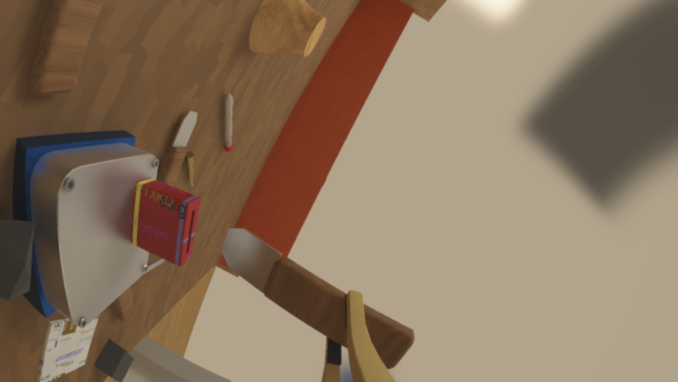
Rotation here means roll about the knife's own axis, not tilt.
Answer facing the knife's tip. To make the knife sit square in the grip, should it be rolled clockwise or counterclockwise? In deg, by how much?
clockwise, 11°
